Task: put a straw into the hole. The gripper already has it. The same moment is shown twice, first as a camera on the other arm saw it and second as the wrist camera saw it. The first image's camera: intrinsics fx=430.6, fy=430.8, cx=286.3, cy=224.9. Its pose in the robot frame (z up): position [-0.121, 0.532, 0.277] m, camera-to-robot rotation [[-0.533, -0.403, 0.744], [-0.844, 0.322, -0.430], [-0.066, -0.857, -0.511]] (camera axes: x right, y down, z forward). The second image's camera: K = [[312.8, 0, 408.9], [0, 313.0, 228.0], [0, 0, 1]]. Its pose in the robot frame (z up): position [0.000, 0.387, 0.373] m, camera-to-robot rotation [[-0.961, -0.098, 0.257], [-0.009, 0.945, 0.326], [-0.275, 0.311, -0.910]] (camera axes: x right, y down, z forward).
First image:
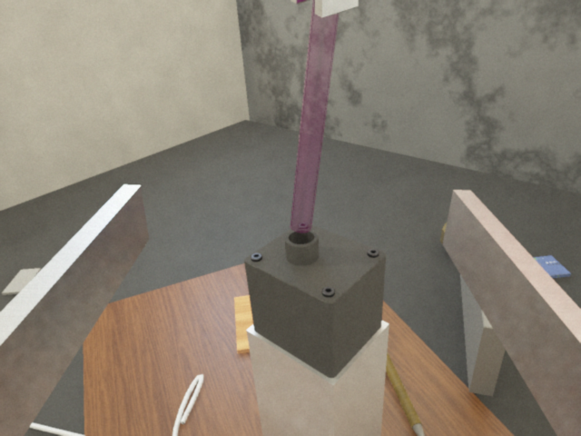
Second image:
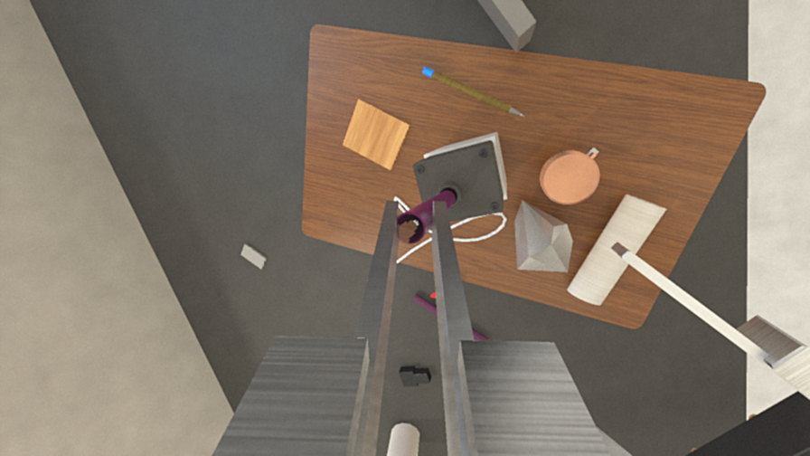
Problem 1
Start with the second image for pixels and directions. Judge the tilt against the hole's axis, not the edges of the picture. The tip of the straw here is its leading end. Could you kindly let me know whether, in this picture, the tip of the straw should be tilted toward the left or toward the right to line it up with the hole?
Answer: The tip should be tilted toward the right.
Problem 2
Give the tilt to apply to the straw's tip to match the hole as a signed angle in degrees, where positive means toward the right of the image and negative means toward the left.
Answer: +3.0°
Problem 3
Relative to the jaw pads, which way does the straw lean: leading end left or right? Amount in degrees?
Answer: 11.5 deg right
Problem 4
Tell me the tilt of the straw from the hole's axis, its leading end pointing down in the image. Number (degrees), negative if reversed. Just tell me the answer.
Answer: 8.3
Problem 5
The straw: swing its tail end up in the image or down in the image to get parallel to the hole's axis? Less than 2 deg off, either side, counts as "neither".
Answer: down
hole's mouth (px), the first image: (301, 237)
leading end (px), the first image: (300, 227)
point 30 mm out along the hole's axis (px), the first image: (298, 182)
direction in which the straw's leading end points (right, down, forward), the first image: [-0.08, 0.87, 0.48]
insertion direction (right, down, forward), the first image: [0.07, 0.86, 0.51]
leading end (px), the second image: (447, 198)
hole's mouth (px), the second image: (448, 196)
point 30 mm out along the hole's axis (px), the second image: (440, 207)
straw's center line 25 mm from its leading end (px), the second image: (442, 201)
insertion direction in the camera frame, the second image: [0.27, -0.31, 0.91]
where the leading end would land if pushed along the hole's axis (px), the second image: (448, 196)
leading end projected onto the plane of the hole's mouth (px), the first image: (301, 237)
